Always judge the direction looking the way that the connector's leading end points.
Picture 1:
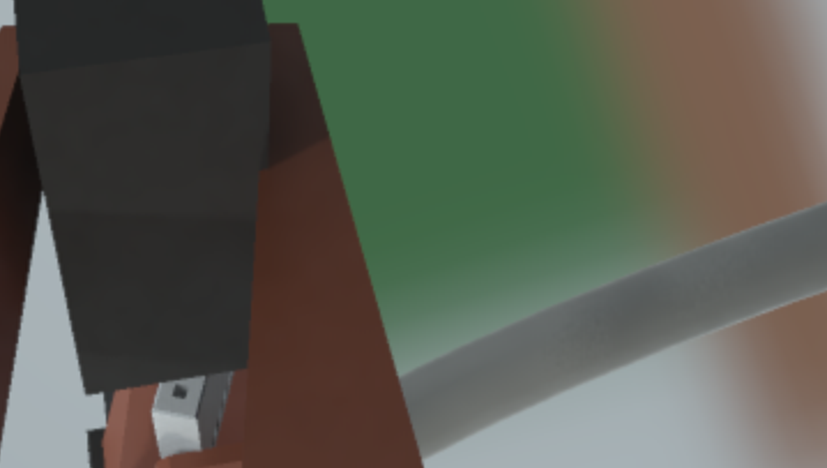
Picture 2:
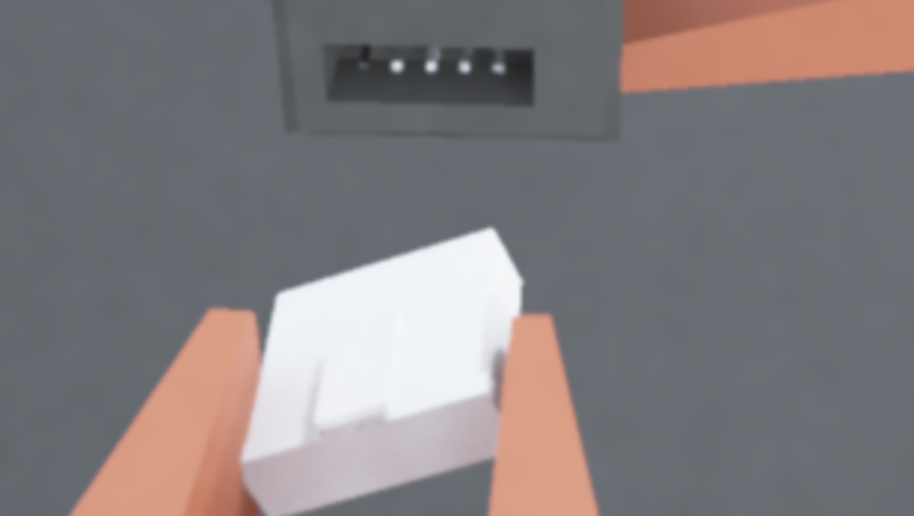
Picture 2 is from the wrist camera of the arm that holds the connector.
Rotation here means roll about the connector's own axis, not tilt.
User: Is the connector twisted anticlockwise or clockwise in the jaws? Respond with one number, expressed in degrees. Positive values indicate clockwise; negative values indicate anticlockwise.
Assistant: -22
